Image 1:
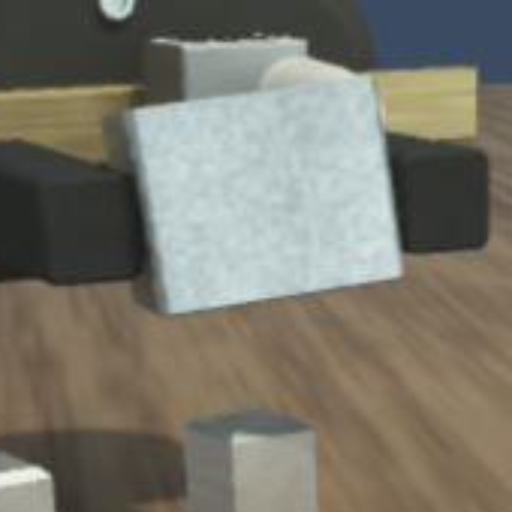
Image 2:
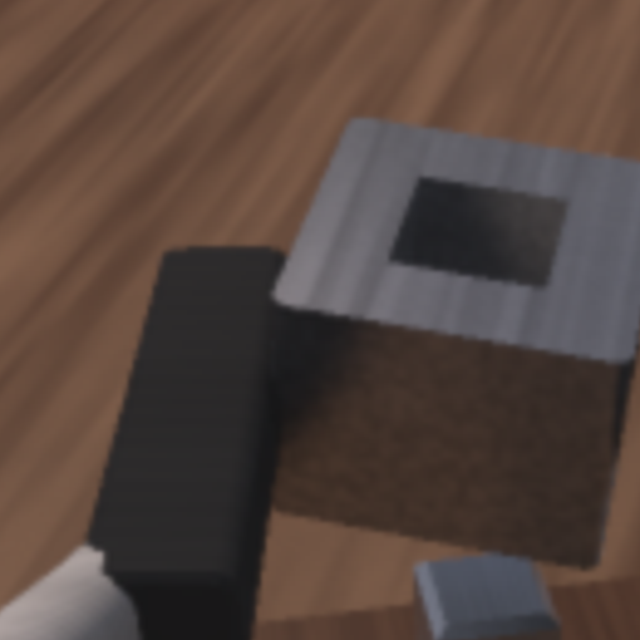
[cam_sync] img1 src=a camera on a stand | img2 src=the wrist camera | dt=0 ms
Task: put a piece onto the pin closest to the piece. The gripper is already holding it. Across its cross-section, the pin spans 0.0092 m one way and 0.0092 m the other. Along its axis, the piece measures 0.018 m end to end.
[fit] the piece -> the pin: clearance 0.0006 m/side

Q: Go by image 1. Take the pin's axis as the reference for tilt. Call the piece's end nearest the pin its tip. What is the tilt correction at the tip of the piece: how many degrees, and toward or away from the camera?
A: 5° away from the camera
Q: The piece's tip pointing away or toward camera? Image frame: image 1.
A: toward
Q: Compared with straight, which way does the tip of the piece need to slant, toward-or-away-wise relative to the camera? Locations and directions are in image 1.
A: Away from the camera
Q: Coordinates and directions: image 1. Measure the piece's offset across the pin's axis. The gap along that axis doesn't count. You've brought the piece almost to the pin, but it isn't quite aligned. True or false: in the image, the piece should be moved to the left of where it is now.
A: True
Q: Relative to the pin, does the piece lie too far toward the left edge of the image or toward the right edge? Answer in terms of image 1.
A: It lies too far toward the right edge.
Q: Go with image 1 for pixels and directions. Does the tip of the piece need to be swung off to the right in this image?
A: No.
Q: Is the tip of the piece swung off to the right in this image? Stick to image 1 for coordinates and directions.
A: Yes.
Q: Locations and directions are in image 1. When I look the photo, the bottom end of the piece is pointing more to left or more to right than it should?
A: right
